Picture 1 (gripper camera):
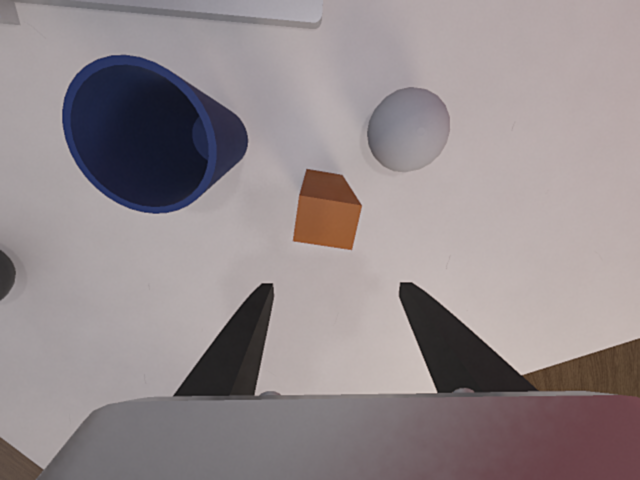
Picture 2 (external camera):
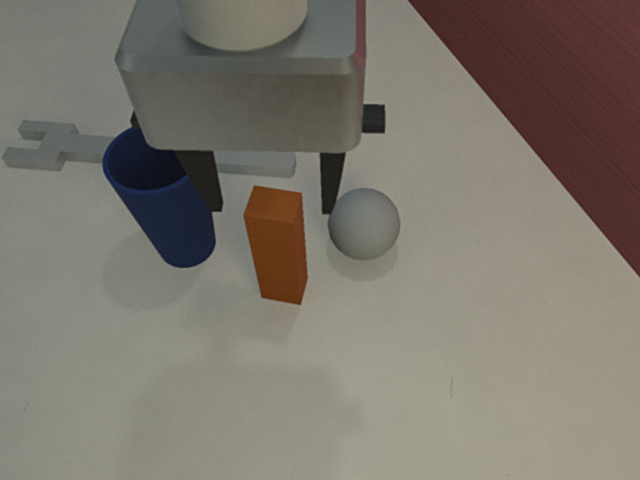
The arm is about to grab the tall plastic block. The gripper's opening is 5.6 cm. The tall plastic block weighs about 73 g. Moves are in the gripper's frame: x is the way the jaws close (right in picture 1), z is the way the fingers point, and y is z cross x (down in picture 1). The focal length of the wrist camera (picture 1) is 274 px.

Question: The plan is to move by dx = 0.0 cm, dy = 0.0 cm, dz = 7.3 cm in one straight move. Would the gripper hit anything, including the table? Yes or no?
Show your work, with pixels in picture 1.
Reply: Path of the gripper's tip: (336, 289) to (329, 233)
Height above the table: 13.2 cm to 5.9 cm
Nothing is in the way.
Answer: No

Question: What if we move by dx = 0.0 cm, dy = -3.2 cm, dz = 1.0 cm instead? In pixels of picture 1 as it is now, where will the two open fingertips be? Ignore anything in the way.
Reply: (272, 213) and (400, 212)

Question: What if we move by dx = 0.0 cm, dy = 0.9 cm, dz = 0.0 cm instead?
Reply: (275, 306) and (397, 305)

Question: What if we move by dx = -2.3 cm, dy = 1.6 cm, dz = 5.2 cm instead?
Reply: (251, 267) and (338, 266)

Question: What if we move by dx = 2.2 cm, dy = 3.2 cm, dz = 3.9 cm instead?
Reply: (322, 299) and (411, 298)

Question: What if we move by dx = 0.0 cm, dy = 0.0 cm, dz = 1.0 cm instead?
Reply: (277, 278) and (392, 277)

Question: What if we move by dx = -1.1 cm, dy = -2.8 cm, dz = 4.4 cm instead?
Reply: (262, 203) and (362, 202)

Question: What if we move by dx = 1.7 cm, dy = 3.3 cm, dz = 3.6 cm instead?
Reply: (313, 305) and (404, 304)

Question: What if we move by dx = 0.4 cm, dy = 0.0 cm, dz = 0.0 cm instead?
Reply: (282, 289) and (407, 288)
